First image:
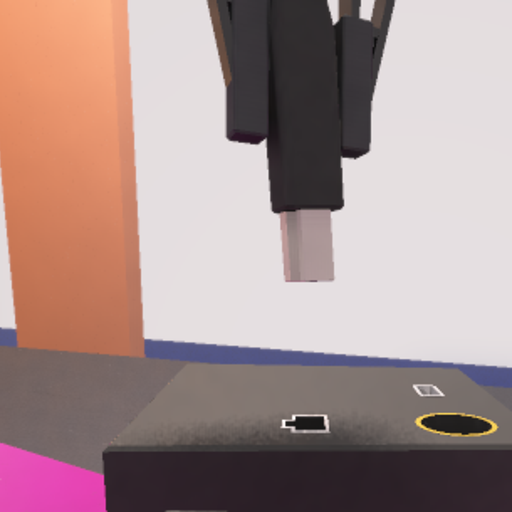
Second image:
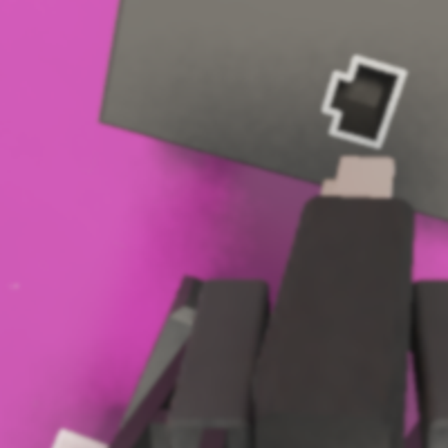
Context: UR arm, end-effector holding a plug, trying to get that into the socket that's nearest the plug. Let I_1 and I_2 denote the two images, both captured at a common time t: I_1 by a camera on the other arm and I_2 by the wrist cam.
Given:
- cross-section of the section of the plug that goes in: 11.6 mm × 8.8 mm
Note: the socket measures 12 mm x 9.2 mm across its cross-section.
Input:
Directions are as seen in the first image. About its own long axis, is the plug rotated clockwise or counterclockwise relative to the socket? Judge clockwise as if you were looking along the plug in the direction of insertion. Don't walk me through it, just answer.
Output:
Counterclockwise

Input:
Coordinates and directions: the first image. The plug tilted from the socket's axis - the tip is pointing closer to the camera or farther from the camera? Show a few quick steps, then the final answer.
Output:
If it were straight, the plug would be seen about 87° from end-on
It's seen about 89° from end-on
Its rear end leans 89 - 87 = 2° farther from the camera, so its tip points closer to the camera
So: Closer

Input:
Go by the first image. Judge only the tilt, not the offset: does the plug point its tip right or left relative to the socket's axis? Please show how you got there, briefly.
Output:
Tip at (311, 281)
50 mm back along its center line: (295, 34)
If it were straight, that would be at (315, 32)
The difference has a component of 19.7 px left
At about 4.97 px/mm, that's 19.7 / 4.97 = 4.0 mm
Its rear end leans asin(4.0 / 50) = 5° that way, so its tip points right
So: Right
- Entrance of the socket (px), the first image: (309, 423)
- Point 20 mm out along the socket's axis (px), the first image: (311, 339)
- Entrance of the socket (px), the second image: (367, 102)
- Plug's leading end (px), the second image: (366, 198)
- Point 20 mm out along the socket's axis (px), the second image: (367, 156)
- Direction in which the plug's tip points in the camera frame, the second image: [0.09, -0.51, 0.85]
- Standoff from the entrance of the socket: 33.0 mm
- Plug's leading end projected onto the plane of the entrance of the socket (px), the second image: (367, 102)
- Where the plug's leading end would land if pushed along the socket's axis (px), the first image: (309, 423)
